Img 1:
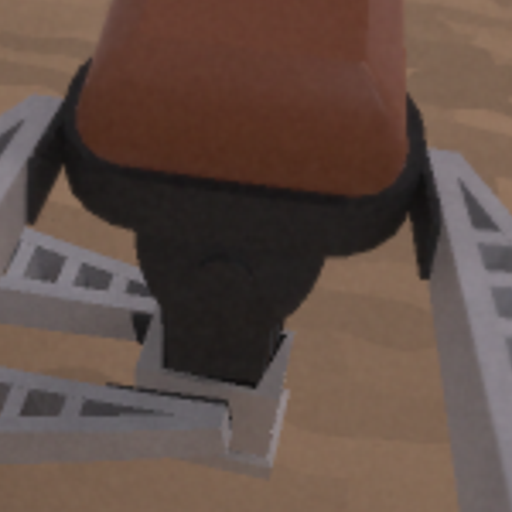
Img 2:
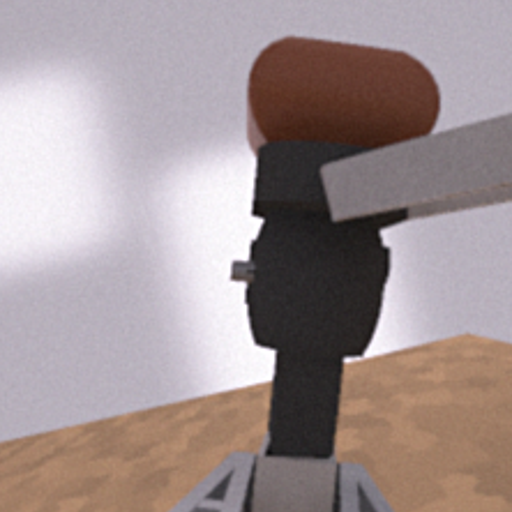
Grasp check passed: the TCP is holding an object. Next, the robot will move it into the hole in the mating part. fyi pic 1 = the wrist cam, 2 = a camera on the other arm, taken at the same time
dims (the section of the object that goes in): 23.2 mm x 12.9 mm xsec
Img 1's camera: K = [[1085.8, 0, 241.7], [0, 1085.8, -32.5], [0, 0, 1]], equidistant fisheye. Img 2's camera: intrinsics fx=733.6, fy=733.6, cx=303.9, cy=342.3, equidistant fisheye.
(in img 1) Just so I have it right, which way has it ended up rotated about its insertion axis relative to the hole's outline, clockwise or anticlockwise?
Anticlockwise
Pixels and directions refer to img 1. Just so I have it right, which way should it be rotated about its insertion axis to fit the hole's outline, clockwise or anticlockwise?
Clockwise
